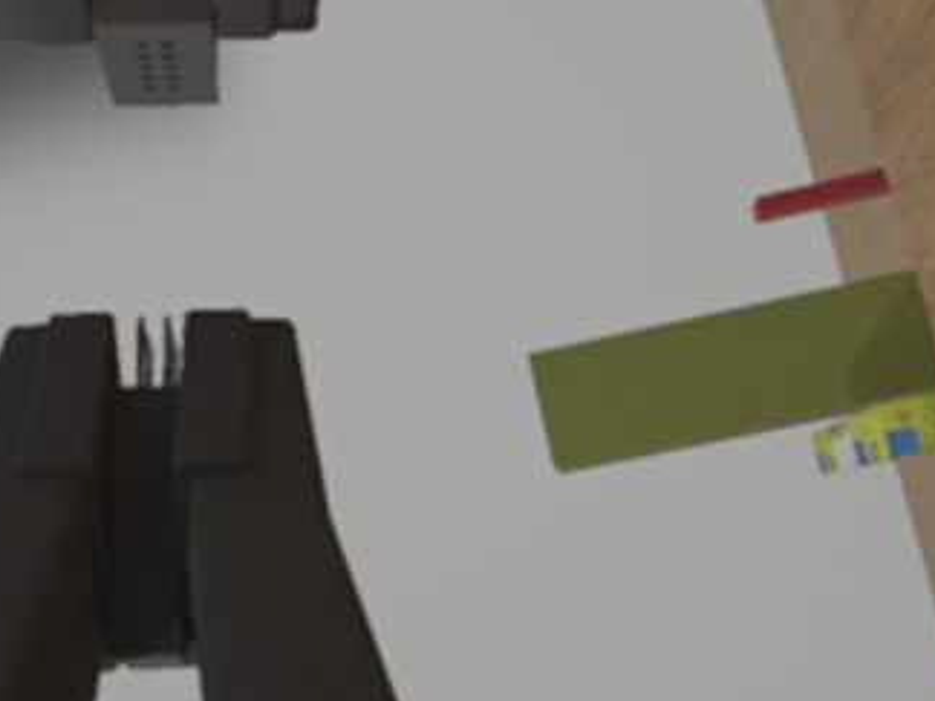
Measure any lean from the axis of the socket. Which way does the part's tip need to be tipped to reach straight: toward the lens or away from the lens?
Toward the lens, by 3°.
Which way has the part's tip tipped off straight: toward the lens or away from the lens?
Away from the lens, by 3°.
